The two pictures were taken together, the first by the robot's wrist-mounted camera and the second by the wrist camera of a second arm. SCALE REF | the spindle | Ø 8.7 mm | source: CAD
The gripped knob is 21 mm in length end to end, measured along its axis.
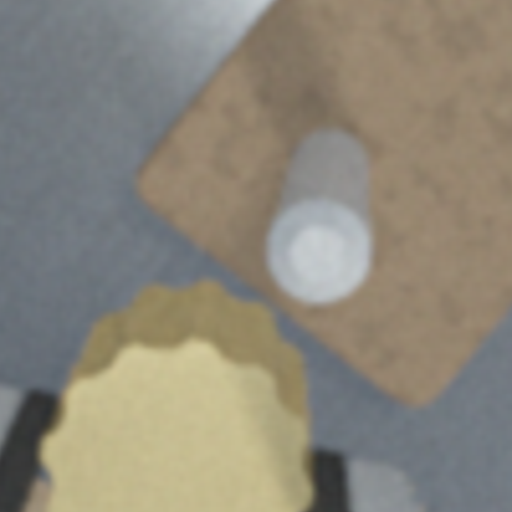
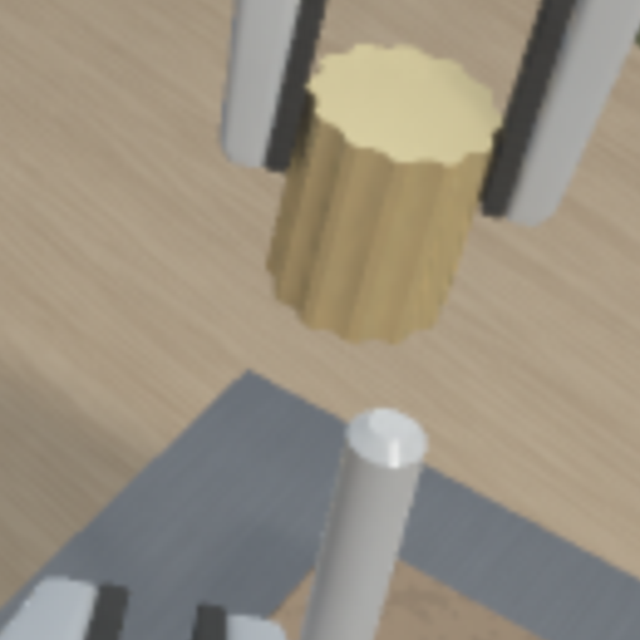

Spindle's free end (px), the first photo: (318, 254)
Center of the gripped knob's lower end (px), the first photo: (189, 396)
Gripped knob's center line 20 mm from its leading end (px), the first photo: (178, 469)
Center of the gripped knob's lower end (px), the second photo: (356, 282)
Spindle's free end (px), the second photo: (390, 424)
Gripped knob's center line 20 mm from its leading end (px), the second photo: (403, 112)
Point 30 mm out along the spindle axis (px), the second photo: (445, 204)
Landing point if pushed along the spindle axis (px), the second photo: (316, 465)
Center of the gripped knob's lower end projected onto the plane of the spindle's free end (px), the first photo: (213, 329)
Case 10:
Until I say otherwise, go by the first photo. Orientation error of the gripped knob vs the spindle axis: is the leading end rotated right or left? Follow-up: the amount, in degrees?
Left, 2 deg
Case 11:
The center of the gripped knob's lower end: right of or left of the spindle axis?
Left
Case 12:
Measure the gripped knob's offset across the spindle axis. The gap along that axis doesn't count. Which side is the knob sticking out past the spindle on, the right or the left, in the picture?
left
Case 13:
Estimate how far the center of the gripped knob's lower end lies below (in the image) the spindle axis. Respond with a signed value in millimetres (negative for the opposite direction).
6.5
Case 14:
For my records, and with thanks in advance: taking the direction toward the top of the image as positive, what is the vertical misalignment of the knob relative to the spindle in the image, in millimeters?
-6.5 mm
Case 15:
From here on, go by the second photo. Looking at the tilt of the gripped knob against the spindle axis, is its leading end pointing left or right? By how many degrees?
Left, 2 deg
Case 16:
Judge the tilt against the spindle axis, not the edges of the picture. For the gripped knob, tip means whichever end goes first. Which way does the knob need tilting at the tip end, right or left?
Right
